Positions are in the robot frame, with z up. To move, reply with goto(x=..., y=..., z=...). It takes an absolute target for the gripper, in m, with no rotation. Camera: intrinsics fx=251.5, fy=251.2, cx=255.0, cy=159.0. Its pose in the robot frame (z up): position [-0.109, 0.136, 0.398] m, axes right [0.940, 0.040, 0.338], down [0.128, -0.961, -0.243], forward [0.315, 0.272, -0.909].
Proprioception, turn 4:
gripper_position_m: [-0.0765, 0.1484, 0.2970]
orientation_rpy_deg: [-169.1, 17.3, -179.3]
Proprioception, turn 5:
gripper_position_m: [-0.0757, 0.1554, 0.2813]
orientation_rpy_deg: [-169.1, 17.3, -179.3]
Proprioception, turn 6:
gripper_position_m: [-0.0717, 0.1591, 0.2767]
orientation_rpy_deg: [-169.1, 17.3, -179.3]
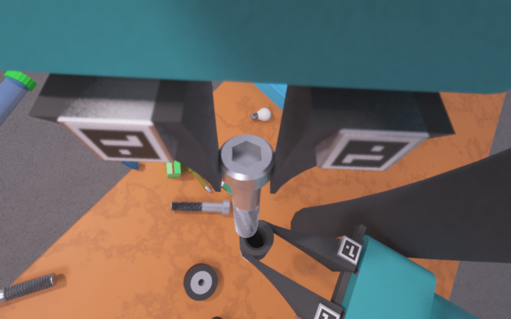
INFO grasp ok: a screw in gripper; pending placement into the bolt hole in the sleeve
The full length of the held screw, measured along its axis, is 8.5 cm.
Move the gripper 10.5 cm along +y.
goto(x=-0.0717, y=0.2641, z=0.2767)

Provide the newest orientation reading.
[-169.1, 17.3, -179.3]

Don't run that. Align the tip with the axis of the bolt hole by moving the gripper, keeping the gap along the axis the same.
goto(x=-0.0632, y=0.1580, z=0.2796)

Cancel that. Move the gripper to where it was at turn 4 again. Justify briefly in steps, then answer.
Now at [-0.0717, 0.1591, 0.2767]
Move by [-0.0048, -0.0107, 0.0203]
x: -0.0717 - 0.0048 = -0.0765
y: 0.1591 - 0.0107 = 0.1484
z: 0.2767 + 0.0203 = 0.2970
Answer: goto(x=-0.0765, y=0.1484, z=0.2970)
